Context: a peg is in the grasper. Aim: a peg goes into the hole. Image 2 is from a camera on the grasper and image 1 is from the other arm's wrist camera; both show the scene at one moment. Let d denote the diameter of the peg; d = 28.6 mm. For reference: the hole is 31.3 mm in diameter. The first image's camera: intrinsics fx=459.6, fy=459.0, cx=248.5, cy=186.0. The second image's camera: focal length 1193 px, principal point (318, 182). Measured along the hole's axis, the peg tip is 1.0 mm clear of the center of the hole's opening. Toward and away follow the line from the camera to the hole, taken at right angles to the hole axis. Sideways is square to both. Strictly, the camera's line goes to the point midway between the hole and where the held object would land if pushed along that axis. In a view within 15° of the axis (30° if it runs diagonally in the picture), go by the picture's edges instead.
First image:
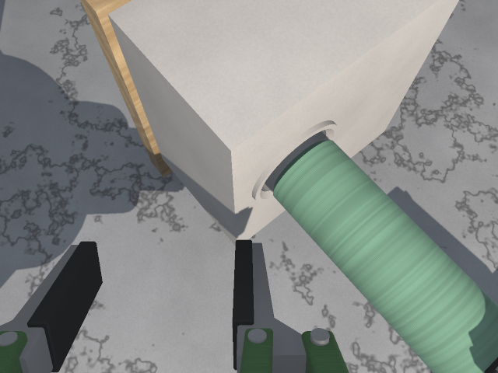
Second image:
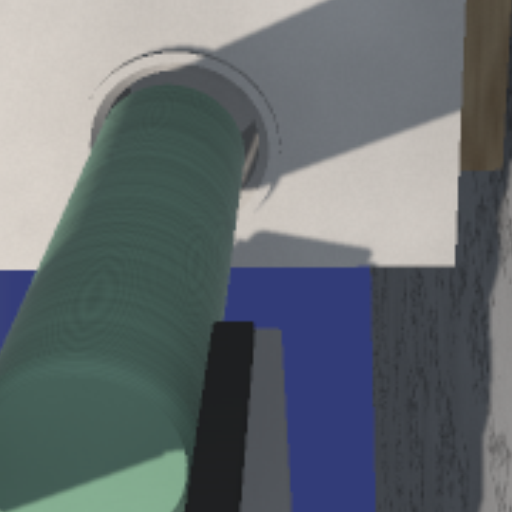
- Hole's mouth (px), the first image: (297, 165)
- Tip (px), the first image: (299, 165)
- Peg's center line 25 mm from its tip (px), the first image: (348, 217)
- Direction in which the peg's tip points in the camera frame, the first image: [-0.64, -0.72, 0.29]
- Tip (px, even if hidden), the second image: (172, 150)
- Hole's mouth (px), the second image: (179, 148)
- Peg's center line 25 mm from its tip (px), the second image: (157, 202)
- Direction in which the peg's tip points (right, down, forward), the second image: [-0.01, -0.39, 0.92]
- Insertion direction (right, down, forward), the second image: [-0.01, -0.39, 0.92]
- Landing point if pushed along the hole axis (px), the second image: (173, 148)
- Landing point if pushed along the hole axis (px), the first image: (298, 163)
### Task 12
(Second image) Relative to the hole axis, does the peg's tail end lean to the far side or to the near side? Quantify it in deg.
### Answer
0°
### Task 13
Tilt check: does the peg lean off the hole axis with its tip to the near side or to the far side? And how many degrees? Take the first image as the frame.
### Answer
0°
